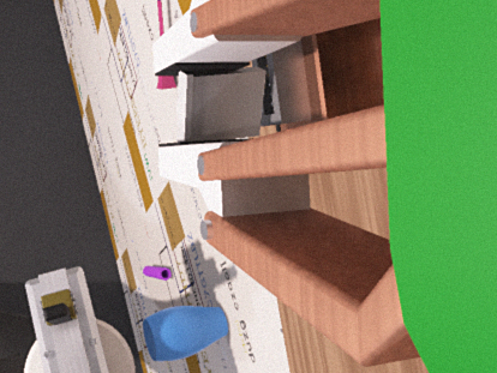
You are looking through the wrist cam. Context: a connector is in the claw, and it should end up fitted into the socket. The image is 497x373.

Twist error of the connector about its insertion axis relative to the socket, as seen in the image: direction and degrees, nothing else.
clockwise 23°
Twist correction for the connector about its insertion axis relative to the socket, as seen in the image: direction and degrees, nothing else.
counterclockwise 23°
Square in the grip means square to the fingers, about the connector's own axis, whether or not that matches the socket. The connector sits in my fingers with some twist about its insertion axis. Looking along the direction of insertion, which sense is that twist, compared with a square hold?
Clockwise
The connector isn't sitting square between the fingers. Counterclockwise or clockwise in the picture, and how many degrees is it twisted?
Clockwise, 23°
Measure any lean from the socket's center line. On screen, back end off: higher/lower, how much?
Higher, 2°
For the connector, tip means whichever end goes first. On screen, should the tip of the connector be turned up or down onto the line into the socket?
up
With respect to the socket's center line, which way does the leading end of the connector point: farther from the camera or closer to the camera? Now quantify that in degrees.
1° farther
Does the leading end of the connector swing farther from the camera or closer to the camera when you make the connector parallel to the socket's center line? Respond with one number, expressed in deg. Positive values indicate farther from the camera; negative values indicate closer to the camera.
-1
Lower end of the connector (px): (258, 101)
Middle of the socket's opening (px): (264, 80)
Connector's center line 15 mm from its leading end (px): (215, 106)
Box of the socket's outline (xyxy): [255, 44, 274, 115]
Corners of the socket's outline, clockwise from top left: (255, 48), (264, 44), (274, 113), (264, 115)
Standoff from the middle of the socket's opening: 3.2 mm
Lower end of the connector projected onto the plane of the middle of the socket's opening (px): (267, 100)
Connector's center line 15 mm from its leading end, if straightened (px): (215, 107)
